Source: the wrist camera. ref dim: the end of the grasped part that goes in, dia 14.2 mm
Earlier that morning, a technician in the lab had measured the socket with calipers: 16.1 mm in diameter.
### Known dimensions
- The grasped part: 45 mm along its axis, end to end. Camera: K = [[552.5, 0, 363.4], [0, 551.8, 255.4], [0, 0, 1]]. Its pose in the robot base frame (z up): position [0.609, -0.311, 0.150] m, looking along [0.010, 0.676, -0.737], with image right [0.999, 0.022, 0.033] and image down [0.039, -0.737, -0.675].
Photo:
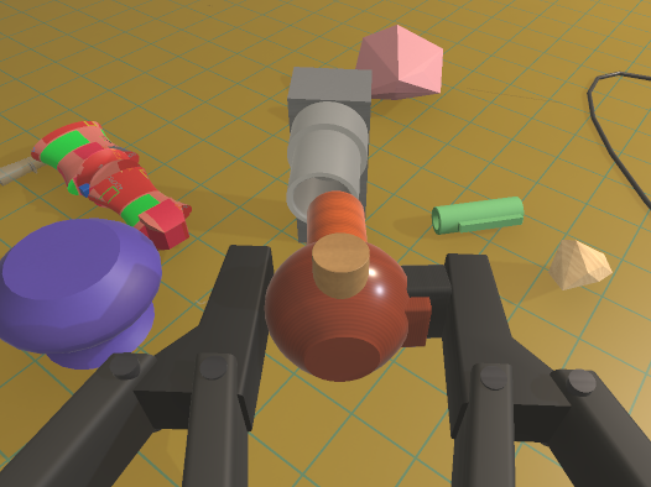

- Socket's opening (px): (322, 201)
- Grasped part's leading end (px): (335, 212)
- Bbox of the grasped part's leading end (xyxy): [308, 191, 362, 232]
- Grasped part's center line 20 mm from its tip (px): (338, 269)
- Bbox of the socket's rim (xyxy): [293, 178, 351, 222]
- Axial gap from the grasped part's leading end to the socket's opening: 12 mm
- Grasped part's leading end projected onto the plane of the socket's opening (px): (338, 182)
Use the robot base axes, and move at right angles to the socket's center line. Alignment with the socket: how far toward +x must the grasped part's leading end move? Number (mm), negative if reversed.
-4
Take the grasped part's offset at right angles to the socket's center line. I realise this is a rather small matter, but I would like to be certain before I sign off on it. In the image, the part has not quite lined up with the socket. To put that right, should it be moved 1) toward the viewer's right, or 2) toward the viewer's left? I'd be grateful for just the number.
2
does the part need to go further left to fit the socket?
yes
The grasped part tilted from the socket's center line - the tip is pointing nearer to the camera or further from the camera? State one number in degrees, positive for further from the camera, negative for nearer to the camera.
4
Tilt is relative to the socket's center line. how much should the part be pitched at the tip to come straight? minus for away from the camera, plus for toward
+4°
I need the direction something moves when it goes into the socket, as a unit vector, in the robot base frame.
[0.00, 1.00, 0.00]
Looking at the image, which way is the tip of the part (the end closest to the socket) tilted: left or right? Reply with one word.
left
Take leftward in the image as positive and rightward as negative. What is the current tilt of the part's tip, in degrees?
5°
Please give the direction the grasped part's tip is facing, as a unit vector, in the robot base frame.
[-0.09, 0.99, -0.06]
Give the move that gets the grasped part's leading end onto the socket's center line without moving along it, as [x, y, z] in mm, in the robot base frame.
[-4.2, 0.0, -6.7]
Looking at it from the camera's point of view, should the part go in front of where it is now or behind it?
behind
